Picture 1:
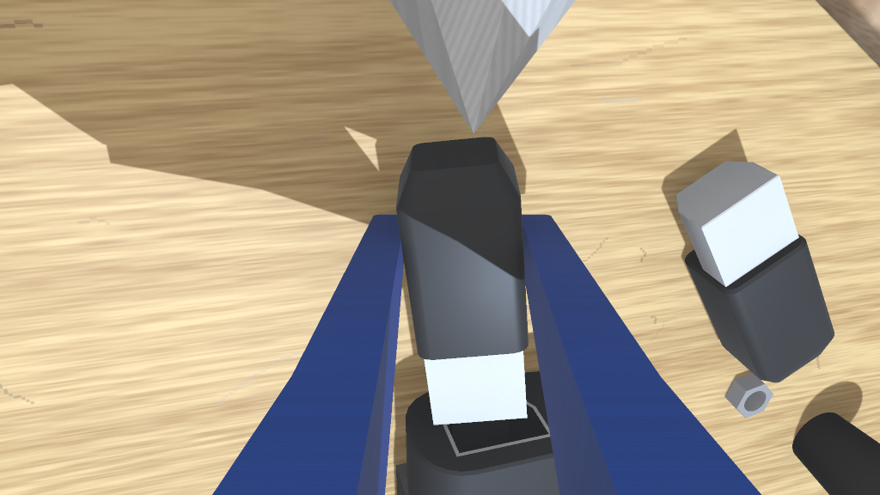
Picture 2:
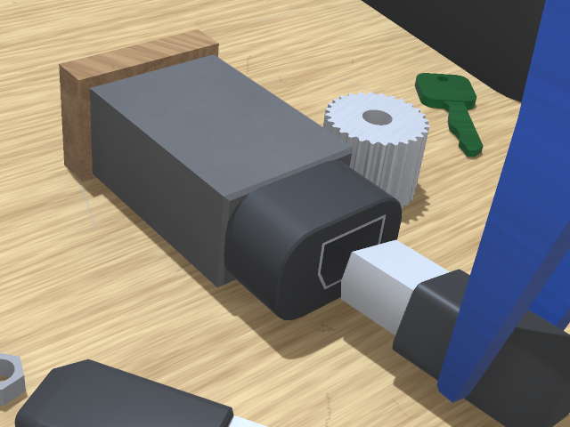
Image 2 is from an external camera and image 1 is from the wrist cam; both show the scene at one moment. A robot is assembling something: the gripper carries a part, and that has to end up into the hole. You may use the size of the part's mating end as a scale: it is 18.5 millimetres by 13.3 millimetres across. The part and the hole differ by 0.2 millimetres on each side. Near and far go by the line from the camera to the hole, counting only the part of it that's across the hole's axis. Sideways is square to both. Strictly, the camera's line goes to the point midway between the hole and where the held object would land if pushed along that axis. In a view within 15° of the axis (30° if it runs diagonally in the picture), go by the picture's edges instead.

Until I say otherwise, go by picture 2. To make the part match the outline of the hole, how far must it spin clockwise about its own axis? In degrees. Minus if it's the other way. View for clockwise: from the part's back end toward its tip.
-17
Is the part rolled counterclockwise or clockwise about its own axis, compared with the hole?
Clockwise
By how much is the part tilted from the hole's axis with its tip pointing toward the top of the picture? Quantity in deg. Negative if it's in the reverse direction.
-5
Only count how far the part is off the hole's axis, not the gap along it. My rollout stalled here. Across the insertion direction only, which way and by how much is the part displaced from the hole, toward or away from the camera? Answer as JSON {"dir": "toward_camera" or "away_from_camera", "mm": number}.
{"dir": "away_from_camera", "mm": 3.7}
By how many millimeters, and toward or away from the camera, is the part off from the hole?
3.7 mm away from the camera.
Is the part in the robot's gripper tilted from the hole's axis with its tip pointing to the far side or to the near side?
Near side
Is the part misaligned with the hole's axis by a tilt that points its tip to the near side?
Yes
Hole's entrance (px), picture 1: [492, 421]
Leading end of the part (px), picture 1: [478, 399]
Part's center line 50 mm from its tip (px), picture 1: [456, 176]
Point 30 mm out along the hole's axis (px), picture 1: [498, 294]
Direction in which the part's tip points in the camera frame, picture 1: [0.10, 0.87, 0.48]
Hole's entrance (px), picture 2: [350, 254]
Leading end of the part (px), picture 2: [365, 269]
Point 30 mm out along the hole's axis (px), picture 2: [445, 327]
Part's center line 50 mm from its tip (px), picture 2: [550, 387]
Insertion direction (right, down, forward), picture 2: [-0.64, -0.49, 0.58]
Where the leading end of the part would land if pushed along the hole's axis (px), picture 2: [354, 261]
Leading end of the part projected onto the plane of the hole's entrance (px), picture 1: [478, 413]
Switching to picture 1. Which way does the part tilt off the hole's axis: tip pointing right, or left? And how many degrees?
Right, 6°
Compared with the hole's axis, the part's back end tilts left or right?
Left
